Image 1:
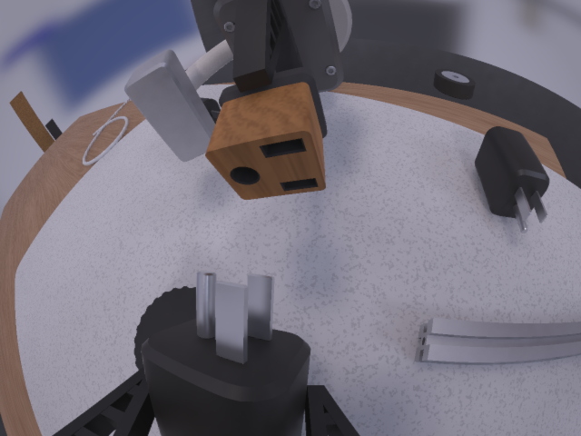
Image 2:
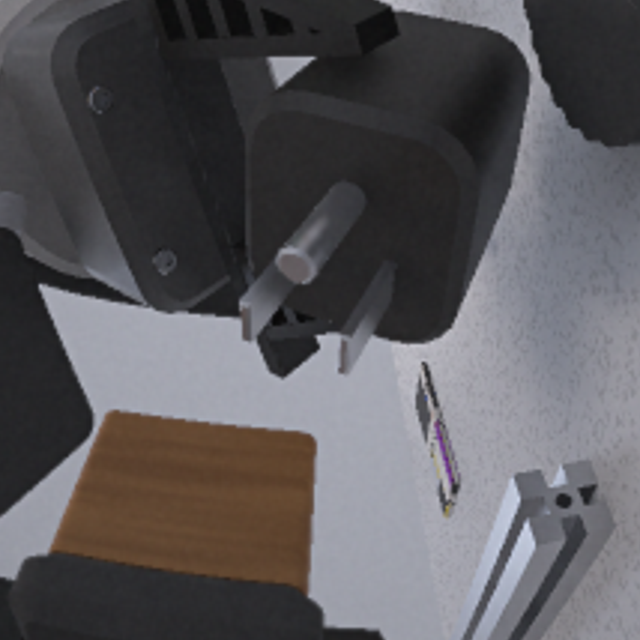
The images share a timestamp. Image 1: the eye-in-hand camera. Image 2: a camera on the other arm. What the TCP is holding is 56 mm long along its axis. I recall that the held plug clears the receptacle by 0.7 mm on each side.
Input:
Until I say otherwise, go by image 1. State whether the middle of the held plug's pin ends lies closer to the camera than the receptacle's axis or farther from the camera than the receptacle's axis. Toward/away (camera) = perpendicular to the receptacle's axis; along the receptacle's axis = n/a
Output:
farther
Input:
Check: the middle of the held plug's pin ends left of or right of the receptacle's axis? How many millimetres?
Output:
left, 6.4 mm
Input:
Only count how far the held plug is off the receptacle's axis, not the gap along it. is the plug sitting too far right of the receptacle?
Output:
no
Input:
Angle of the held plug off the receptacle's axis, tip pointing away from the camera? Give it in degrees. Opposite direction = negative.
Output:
-21
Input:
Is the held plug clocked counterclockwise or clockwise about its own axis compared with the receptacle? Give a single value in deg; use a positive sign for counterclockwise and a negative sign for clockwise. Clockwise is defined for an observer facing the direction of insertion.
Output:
1
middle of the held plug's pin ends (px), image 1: (227, 275)
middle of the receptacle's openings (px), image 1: (269, 171)
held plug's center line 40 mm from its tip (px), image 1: (230, 415)
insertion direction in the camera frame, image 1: [0.03, -0.90, 0.44]
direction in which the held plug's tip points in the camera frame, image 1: [0.05, -0.99, 0.09]
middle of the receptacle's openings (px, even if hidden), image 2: (212, 502)
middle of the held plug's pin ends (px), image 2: (293, 308)
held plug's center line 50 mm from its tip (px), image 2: (423, 126)
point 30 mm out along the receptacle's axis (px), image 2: (251, 332)
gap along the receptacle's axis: 21.1 mm
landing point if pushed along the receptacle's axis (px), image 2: (273, 434)
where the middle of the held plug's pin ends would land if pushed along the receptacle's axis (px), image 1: (238, 192)
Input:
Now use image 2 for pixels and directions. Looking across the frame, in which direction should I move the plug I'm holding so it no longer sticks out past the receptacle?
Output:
To the left.
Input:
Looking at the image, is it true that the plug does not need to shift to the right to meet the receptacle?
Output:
Yes
